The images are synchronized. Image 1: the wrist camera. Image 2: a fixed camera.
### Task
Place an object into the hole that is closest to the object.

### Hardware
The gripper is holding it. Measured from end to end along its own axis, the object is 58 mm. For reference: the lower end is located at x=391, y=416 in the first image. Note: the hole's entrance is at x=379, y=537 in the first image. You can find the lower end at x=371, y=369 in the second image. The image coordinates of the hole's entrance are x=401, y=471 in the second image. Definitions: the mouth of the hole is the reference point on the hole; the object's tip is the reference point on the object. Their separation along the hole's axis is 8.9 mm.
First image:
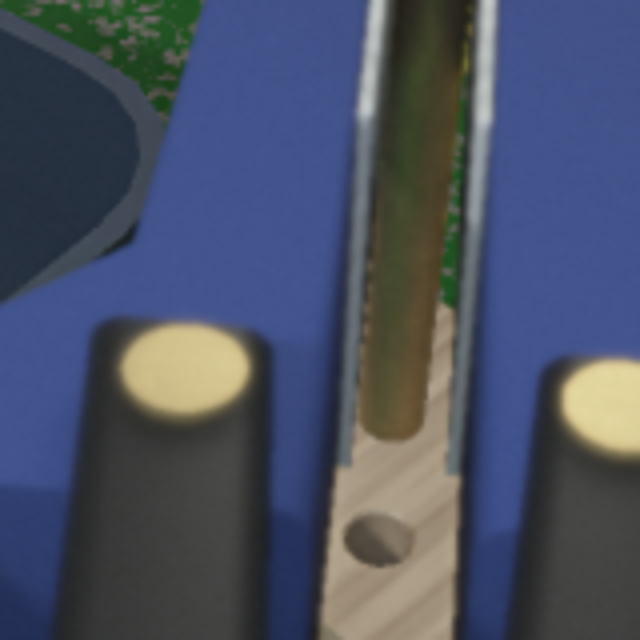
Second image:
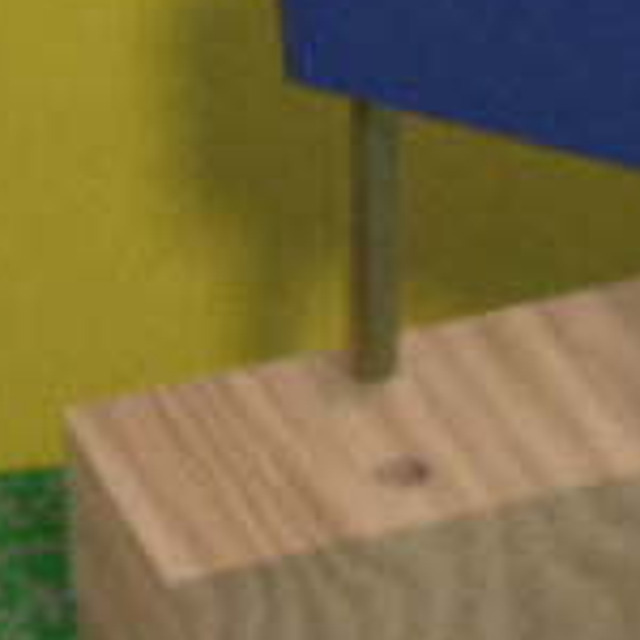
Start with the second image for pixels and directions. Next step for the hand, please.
Tilt the object's top 3° left, pivoting on its lower end. Move the object 2.0 mm right and 1.5 mm to the near side. Then push it straight in.
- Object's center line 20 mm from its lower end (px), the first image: x=413, y=197
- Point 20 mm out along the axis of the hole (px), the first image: x=397, y=319
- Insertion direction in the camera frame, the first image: [-0.05, 0.85, 0.53]
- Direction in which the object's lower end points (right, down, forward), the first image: [-0.06, 0.82, 0.57]
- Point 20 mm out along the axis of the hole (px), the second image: x=390, y=258
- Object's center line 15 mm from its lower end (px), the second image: x=371, y=209
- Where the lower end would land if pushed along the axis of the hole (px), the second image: x=376, y=463
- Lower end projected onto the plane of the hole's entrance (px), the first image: x=383, y=510
